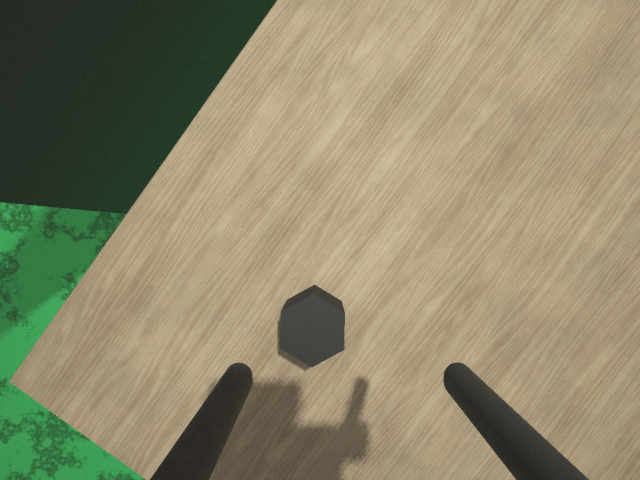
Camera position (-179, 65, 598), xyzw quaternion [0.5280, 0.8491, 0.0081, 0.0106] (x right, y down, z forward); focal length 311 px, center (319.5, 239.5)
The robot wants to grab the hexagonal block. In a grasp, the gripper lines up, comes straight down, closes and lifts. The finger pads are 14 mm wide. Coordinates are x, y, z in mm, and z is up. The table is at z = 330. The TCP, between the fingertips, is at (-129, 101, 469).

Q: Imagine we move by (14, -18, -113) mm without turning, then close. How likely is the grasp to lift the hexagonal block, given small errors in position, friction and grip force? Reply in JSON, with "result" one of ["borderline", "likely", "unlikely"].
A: {"result": "likely"}

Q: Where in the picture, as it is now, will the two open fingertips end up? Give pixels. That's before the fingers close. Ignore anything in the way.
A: (257, 315) and (358, 315)
